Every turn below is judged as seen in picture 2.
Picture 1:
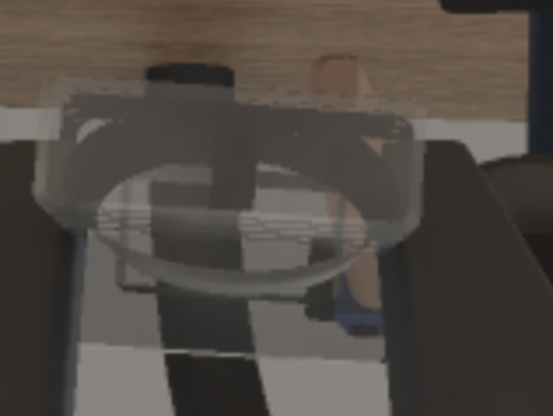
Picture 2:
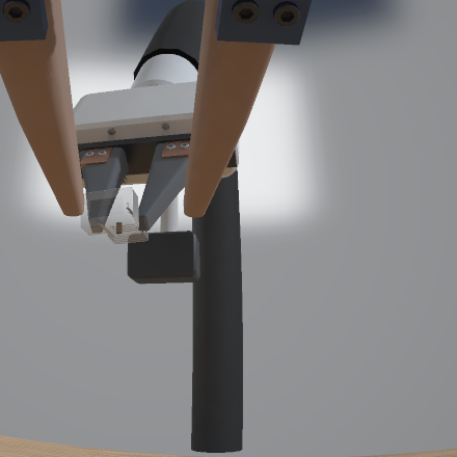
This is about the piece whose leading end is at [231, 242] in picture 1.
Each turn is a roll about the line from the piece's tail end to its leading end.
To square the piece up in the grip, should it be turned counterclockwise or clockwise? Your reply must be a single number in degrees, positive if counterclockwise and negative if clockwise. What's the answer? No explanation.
-4
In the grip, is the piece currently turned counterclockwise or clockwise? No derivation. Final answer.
Counterclockwise
